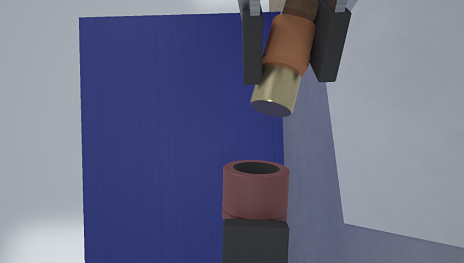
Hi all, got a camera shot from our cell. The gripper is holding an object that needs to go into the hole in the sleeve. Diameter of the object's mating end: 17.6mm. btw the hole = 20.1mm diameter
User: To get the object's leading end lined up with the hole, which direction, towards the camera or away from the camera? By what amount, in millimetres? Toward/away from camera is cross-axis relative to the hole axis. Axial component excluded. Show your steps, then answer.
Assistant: Tip at (270, 109), hole at (256, 167)
Gap along the axis ≈ 25.4 mm
Pushed straight in, it lands at (267, 170)
Its miss has a component of 2.1 px towards the camera
Scale that way ≈ 0.62 px/mm
Offset = 2.1 / 0.62 = 3.4 mm
Final answer: away, 3.4 mm

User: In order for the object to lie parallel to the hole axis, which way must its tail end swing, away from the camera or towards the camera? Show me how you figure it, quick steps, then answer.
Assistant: If it were straight, the object would be seen about 88° from end-on
It's seen about 109° from end-on
Its tail end leans 109 - 88 = 21° away from the camera, so its tip points towards the camera
Final answer: towards

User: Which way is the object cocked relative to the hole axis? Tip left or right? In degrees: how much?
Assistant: left, 12°

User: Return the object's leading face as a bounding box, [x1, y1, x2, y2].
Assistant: [250, 100, 291, 116]

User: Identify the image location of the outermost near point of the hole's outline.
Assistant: (255, 174)

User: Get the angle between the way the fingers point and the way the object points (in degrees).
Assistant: 56°
